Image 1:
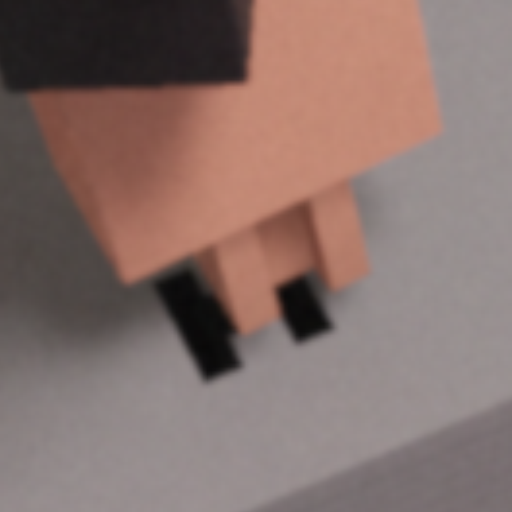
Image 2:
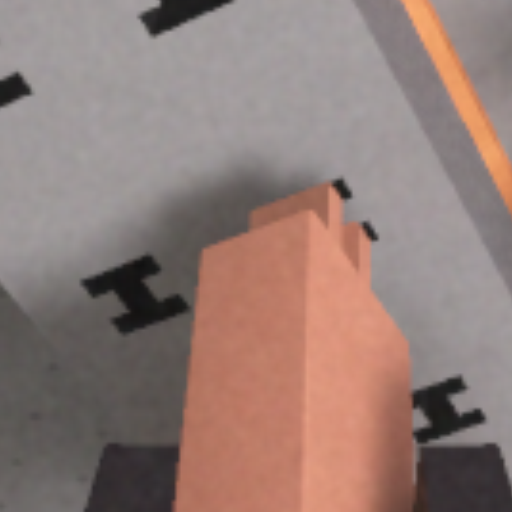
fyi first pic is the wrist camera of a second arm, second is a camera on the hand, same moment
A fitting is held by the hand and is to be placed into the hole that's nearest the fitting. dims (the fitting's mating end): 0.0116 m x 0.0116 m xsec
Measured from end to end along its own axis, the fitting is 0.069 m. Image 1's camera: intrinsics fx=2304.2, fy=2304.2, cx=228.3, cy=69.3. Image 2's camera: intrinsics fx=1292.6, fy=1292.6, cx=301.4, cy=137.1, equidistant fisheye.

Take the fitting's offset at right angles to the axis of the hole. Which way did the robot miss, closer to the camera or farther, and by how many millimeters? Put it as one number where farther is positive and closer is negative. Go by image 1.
+0.9 mm
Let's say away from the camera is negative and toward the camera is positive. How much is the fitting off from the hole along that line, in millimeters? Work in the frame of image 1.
-0.9 mm
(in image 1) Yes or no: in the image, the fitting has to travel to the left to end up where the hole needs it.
Yes
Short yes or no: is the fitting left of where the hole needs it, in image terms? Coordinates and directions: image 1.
No
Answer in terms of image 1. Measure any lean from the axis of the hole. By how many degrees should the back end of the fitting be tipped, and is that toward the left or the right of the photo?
5°, toward the right.
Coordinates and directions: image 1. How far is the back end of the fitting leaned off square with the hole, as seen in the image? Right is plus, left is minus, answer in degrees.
-5°
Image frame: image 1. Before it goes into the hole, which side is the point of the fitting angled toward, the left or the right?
It's angled toward the right.
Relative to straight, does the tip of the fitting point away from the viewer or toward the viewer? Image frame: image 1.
toward
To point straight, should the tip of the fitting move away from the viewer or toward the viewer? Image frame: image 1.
away
